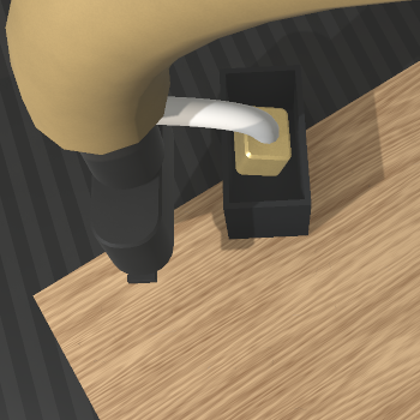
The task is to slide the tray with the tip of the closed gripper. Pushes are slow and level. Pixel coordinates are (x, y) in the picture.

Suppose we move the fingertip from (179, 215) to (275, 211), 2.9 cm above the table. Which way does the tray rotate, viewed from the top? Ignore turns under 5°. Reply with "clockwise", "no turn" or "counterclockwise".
counterclockwise
